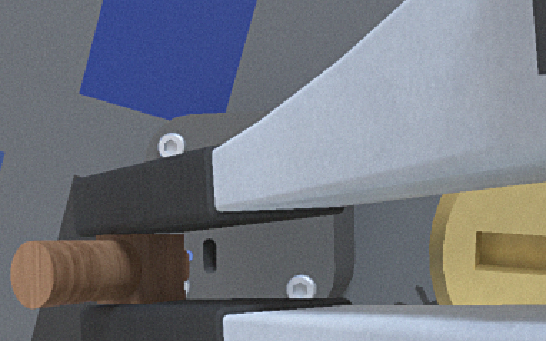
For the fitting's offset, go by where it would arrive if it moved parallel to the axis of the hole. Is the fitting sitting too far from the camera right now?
No
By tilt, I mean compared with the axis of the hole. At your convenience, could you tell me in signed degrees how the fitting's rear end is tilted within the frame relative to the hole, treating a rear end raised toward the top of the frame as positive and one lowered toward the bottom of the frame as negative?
+4.5°
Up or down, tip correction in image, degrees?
Up 4.5°
